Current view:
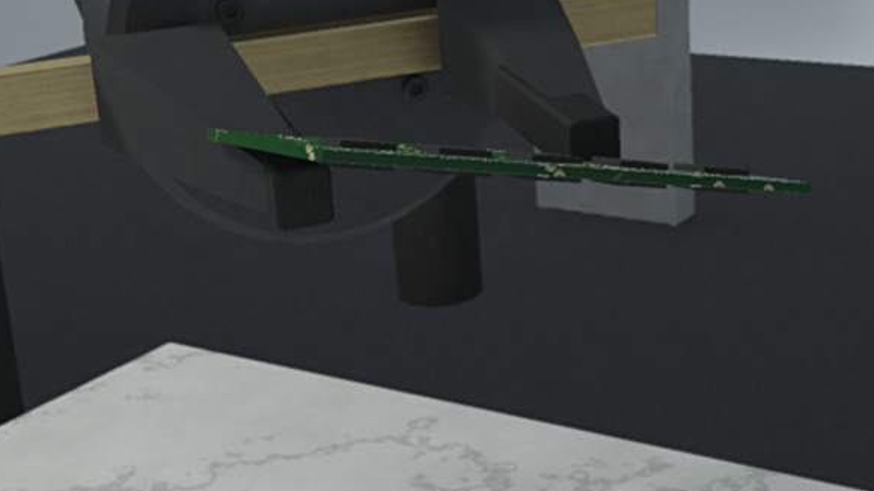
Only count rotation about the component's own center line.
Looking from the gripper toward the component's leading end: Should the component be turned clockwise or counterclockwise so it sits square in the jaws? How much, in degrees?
13.4 degrees clockwise

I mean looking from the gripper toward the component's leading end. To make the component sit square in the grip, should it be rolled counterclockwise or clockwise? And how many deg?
13.4 degrees clockwise
